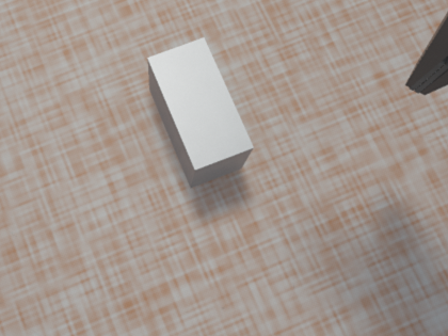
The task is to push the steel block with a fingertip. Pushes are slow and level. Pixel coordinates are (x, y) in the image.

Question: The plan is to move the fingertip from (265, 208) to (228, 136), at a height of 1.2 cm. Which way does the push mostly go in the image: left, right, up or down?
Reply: up

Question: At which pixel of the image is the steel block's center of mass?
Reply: (196, 116)

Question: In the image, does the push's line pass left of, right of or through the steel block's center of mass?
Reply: Right of it

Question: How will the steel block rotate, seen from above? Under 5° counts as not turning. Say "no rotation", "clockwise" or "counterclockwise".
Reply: counterclockwise
